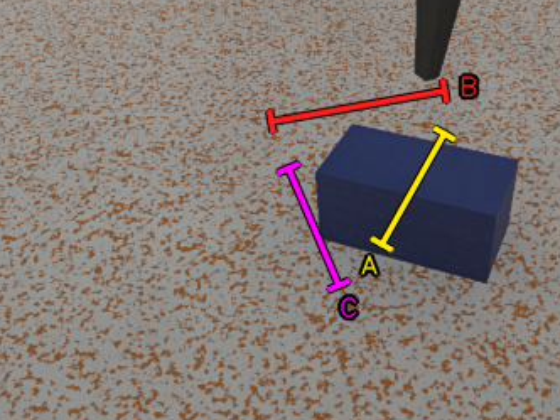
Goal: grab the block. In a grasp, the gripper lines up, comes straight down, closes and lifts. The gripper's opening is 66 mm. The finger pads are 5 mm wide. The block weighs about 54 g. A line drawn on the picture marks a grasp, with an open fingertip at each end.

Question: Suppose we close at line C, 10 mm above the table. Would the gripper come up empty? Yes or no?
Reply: Yes
